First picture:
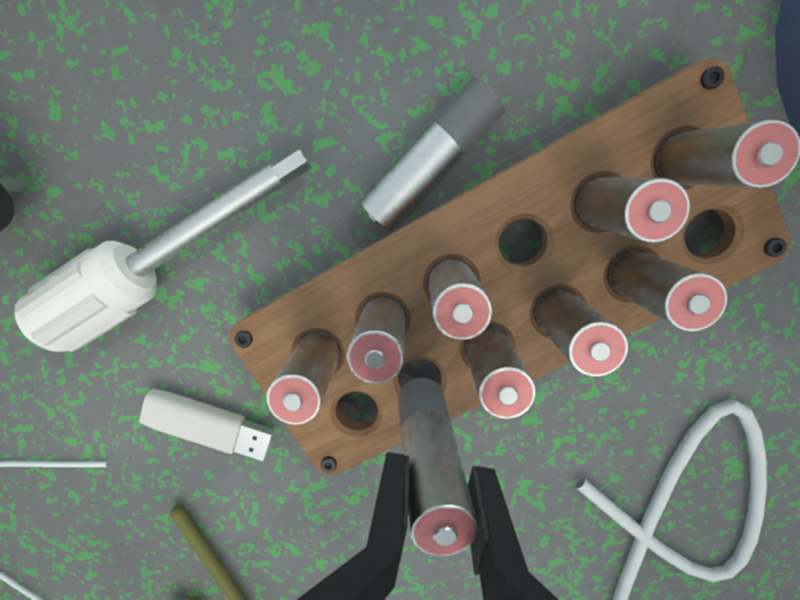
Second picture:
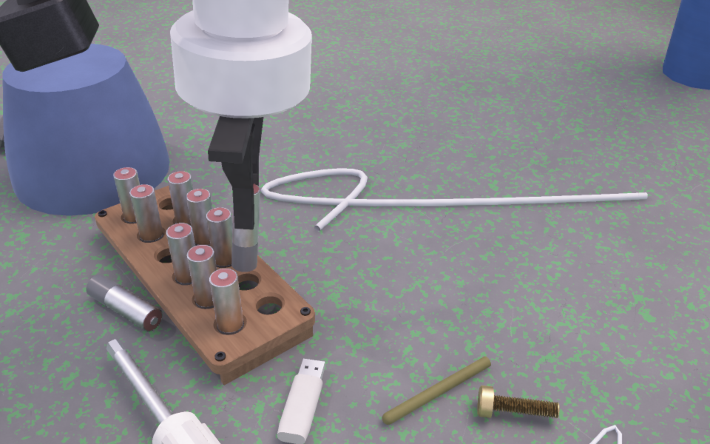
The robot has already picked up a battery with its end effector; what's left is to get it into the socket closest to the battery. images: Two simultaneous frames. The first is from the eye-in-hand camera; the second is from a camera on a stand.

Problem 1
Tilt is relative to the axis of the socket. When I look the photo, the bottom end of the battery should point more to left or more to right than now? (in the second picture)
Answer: right
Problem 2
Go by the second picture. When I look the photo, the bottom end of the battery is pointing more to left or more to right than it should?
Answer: left
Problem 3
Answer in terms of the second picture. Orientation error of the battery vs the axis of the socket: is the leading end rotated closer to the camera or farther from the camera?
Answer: Closer
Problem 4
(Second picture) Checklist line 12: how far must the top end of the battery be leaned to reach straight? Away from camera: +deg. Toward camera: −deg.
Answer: -4°
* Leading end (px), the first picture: (420, 397)
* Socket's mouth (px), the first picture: (420, 381)
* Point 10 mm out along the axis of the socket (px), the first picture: (420, 395)
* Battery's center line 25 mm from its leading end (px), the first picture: (430, 452)
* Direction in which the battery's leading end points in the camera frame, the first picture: [-0.05, -0.38, 0.92]
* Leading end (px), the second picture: (244, 265)
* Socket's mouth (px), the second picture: (245, 279)
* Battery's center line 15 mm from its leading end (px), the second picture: (245, 243)
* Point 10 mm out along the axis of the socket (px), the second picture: (244, 266)
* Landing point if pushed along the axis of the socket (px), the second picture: (246, 279)
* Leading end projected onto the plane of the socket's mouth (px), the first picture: (420, 381)
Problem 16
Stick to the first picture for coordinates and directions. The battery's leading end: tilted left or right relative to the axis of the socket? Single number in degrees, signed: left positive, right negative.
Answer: 4
